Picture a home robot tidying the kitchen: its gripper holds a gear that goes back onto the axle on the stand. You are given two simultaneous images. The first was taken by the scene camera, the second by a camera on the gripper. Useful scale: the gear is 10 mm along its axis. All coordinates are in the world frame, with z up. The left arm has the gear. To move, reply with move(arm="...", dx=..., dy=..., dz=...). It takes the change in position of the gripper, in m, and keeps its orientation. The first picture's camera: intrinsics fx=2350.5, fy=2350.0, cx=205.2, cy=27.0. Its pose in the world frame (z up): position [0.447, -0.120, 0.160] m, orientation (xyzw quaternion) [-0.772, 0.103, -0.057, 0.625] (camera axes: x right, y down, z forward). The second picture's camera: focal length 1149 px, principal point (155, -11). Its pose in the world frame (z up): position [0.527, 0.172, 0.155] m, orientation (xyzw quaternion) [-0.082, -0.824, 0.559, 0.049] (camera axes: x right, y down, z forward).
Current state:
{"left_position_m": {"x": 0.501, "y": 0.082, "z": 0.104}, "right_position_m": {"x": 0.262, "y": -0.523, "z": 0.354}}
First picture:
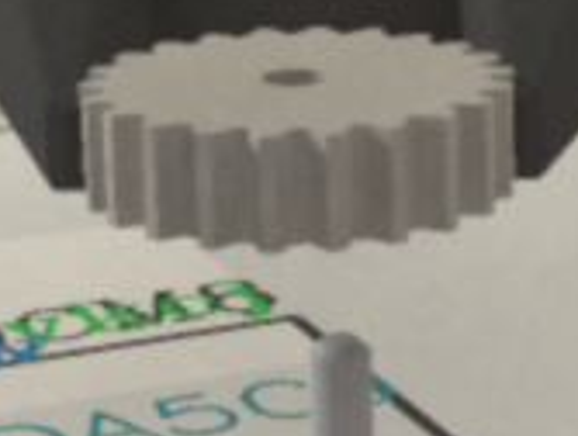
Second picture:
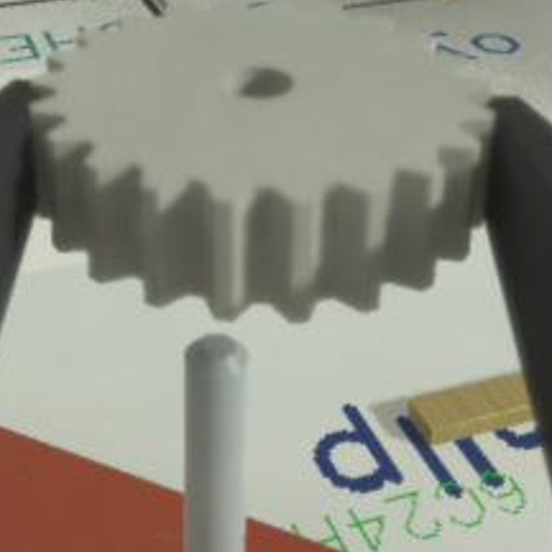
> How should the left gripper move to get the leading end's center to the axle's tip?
move(arm="left", dx=0.004, dy=0.002, dz=-0.016)
